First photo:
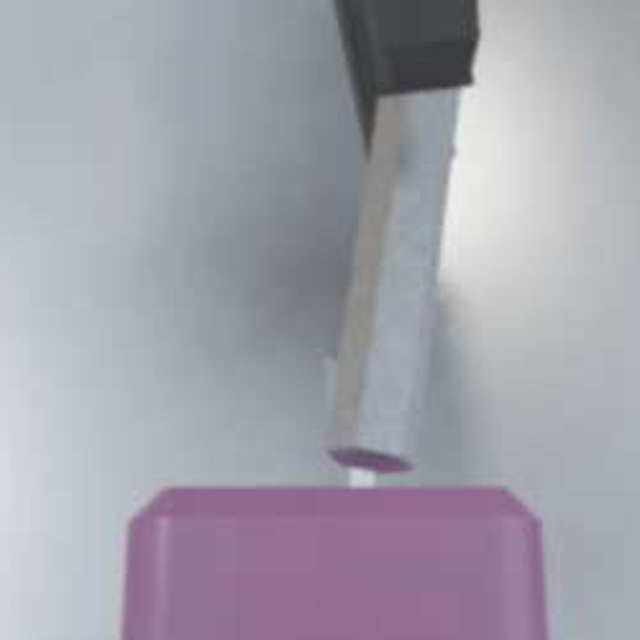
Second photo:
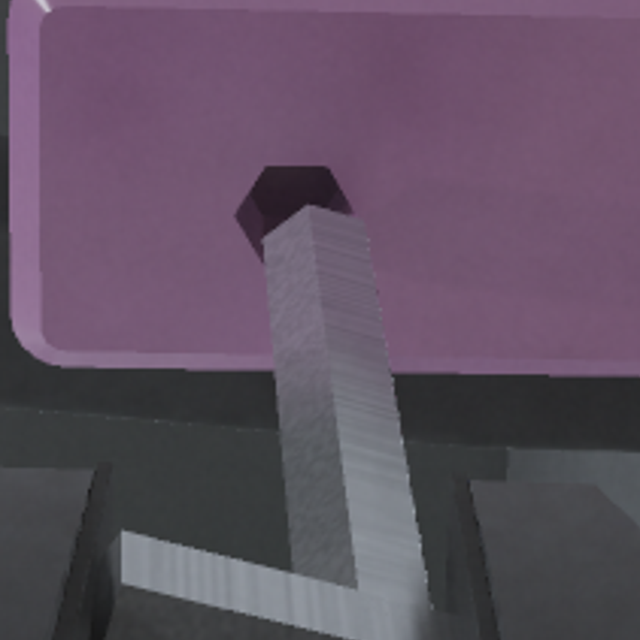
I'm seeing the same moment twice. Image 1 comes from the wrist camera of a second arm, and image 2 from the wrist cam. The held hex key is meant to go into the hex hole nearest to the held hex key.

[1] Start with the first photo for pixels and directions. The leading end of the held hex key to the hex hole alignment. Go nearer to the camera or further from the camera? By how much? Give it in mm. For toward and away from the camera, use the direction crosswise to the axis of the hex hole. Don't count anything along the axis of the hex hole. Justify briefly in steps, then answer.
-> The first photo: tip at [368, 464], hex hole at [361, 516]
The second photo: tip at [317, 250], hex hole at [295, 216]
Let g be the gap along the axis, d the offset away from the first photo's camera, and s the offset to the right in the first photo
s ≈ 0.6 mm
In the first photo it looks 3.5 mm out along the axis: 0.99 g - 0.12 d = 3.5
In the second photo it looks 1.1 mm across the axis (right is positive): 0.99 d - 0.11 s = 1.1
Solving: g = 3.7 mm, d = 1.2 mm
So: 1.2 mm nearer

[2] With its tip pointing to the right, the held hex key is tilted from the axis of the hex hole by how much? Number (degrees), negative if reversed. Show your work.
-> Tip at [368, 464]
20 mm back along its center line: [405, 203]
If it were straight, that would be at [366, 196]
The difference has a component of 39.6 px to the right
At about 12.91 px/mm, that's 39.6 / 12.91 = 3.1 mm
Its back end leans asin(3.1 / 20) = 9° that way, so its tip points to the left
So: -9

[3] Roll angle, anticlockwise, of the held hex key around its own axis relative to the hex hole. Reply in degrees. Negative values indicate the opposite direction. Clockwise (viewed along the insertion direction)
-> -18

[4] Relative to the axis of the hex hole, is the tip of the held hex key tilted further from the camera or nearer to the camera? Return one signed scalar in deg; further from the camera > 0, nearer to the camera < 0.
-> -3

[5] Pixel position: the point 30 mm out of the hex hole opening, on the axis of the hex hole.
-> [357, 114]

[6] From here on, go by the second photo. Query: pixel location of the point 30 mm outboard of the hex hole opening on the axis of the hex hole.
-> [311, 458]

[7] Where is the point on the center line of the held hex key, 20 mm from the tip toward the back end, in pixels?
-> [346, 464]

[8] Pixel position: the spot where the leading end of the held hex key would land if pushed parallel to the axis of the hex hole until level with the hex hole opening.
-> [315, 226]

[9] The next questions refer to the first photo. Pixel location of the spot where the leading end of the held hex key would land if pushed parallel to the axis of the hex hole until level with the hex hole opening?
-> [369, 518]
